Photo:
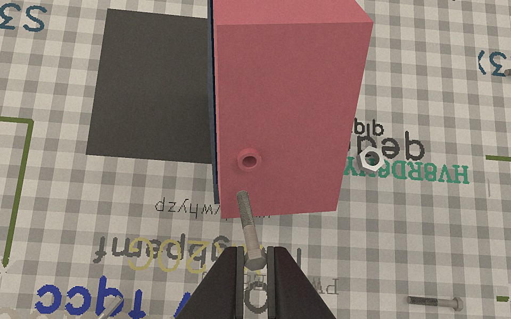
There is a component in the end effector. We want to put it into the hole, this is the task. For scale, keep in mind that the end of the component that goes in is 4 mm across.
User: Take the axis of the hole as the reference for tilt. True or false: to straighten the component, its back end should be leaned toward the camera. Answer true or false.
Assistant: true
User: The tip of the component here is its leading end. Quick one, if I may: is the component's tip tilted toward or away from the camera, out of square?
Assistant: Toward
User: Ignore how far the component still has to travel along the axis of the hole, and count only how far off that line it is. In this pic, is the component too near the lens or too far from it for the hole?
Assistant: Too far
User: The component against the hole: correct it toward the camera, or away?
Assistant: toward the camera
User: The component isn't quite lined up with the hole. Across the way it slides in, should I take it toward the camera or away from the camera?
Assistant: toward
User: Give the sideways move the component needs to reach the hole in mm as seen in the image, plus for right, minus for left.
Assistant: +4.2 mm
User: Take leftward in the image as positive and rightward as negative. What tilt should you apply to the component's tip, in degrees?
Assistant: -2°
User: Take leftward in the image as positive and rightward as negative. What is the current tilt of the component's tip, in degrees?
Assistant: 2°
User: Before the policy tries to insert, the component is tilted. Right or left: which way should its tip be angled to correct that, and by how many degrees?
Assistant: Right, 2 degrees
